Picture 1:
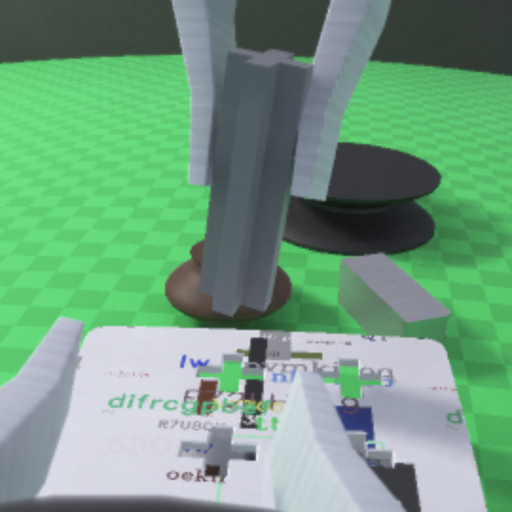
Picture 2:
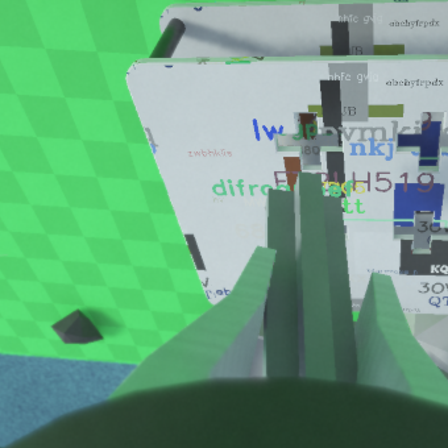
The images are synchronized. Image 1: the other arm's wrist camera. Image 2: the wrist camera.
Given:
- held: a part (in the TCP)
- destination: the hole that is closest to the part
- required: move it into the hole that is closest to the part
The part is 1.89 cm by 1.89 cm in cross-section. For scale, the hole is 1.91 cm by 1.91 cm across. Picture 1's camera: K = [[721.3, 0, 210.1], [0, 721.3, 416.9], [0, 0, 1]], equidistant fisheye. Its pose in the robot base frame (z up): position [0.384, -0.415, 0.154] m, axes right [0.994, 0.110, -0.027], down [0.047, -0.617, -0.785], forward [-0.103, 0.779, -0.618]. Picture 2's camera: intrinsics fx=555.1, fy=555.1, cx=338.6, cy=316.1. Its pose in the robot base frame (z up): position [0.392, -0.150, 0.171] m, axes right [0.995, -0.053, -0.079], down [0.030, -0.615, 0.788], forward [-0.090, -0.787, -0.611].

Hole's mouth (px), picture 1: (230, 371)
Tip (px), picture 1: (234, 296)
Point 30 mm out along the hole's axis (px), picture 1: (229, 279)
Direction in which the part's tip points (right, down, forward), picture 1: [-0.11, 0.74, 0.67]
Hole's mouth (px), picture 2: (308, 143)
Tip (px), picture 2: (303, 201)
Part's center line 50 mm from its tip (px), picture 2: (310, 368)
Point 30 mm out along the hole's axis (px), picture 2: (295, 214)
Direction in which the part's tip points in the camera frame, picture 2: [-0.07, -0.81, 0.58]
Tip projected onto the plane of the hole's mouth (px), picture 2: (313, 143)
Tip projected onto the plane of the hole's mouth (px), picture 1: (235, 372)
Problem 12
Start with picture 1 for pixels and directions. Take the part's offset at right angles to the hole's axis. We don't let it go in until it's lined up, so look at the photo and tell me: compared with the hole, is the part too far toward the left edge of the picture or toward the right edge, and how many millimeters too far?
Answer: Toward the right edge, 1.3 mm
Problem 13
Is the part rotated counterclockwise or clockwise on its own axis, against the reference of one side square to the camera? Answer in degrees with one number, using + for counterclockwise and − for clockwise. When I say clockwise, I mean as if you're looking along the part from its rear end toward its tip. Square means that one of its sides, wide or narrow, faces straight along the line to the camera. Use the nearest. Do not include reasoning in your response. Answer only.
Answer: -16.3
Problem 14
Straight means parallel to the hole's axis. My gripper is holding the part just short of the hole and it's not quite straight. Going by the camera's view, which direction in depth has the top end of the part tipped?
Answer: Toward the camera
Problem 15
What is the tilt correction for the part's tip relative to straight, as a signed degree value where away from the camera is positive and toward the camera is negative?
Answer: -3.7°
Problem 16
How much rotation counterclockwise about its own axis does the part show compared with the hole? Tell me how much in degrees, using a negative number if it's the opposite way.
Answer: -16.0
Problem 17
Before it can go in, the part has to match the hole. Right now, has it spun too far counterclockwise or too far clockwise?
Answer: clockwise
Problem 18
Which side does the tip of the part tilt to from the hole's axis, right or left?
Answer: Left
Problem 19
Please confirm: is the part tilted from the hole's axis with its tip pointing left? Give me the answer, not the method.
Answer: Yes
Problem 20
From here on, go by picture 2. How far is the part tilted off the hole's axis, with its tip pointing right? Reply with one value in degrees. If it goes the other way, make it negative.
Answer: -8.6
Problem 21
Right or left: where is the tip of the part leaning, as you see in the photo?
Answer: left
